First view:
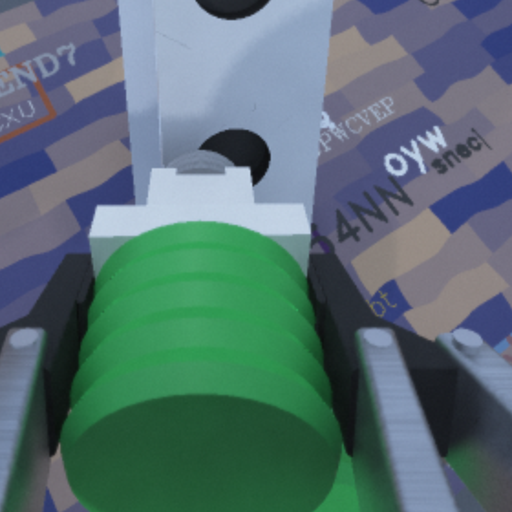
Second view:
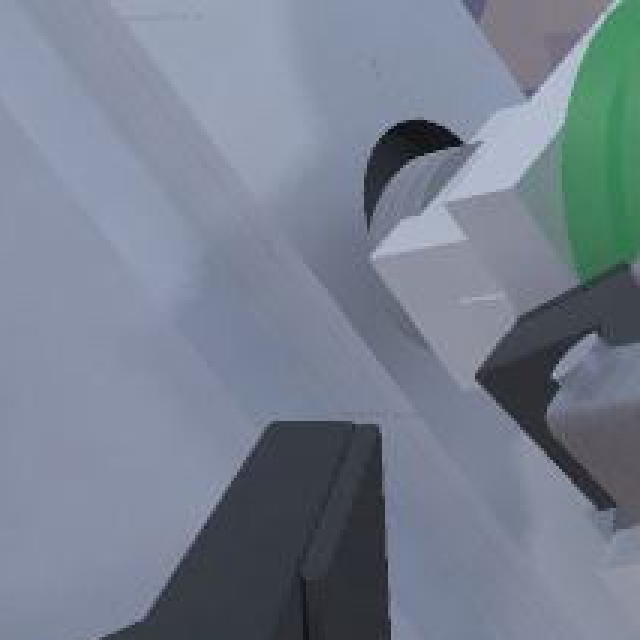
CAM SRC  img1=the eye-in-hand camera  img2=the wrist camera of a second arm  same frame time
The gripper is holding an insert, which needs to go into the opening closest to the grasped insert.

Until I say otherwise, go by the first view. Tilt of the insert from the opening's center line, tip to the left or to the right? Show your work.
Tip at (201, 182)
50 mm back along its center line: (201, 328)
If it were straight, that would be at (236, 323)
The difference has a component of 35.0 px to the left
At about 4.8 px/mm, that's 35.0 / 4.8 = 7.3 mm
Its back end leans asin(7.3 / 50) = 8° that way, so its tip points to the right
Answer: right
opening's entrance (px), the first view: (232, 162)
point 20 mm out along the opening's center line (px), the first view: (246, 203)
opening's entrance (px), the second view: (433, 212)
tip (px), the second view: (442, 253)
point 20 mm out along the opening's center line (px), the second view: (554, 171)
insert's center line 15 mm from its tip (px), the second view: (530, 236)
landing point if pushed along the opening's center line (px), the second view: (393, 268)
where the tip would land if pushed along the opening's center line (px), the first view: (197, 166)
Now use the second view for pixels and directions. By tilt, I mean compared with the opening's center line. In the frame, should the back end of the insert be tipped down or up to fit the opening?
up
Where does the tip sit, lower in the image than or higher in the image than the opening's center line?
lower
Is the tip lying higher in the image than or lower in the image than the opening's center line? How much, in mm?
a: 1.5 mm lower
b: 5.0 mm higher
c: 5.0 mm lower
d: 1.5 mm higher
c
